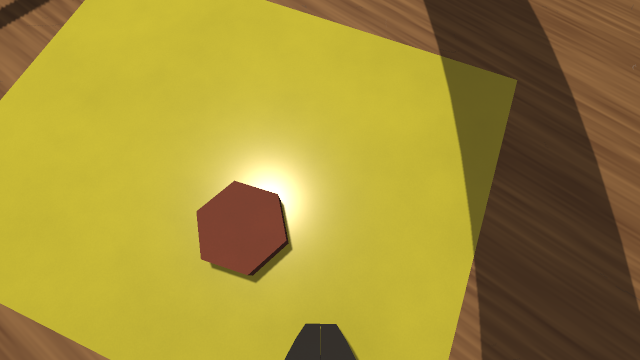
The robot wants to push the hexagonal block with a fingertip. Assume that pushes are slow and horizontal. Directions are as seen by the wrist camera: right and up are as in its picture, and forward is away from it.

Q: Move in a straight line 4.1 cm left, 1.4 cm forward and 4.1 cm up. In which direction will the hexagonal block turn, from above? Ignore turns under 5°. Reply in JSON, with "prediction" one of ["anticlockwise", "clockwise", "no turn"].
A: {"prediction": "clockwise"}

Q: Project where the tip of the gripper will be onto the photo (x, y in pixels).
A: (243, 243)
